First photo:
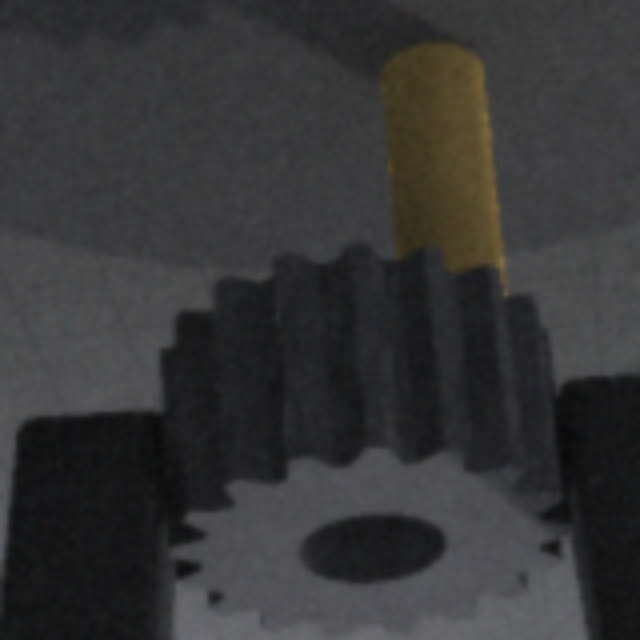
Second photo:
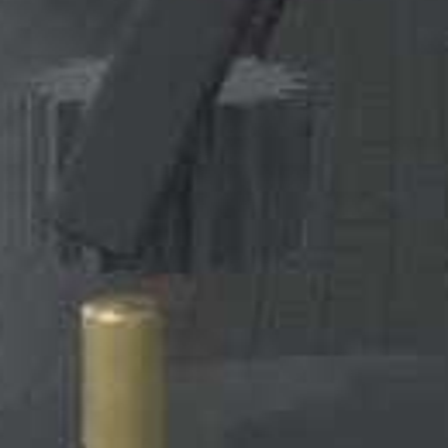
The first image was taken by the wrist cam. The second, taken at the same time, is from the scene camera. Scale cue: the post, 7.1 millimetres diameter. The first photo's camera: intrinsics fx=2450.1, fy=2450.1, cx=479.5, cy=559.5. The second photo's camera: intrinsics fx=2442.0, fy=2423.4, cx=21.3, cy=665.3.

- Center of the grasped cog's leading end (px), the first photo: [355, 353]
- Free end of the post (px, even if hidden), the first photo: [455, 313]
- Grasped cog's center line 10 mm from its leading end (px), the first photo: [367, 489]
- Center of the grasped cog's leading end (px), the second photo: [165, 239]
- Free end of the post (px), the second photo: [123, 304]
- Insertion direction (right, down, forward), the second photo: [0.03, 0.91, 0.42]
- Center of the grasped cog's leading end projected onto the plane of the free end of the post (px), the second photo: [165, 284]
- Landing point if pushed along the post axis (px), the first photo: [351, 300]
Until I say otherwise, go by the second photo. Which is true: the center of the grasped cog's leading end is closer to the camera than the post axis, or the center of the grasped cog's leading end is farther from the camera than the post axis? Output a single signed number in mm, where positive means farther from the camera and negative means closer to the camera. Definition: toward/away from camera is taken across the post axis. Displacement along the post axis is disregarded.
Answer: 6.1
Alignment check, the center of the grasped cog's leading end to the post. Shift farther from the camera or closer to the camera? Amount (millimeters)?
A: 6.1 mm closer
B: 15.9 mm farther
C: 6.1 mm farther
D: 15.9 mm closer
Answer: A
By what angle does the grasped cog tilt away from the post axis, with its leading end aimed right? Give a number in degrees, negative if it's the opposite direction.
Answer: -1
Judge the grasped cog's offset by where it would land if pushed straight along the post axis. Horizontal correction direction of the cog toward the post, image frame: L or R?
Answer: L
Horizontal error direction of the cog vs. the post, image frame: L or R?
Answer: R
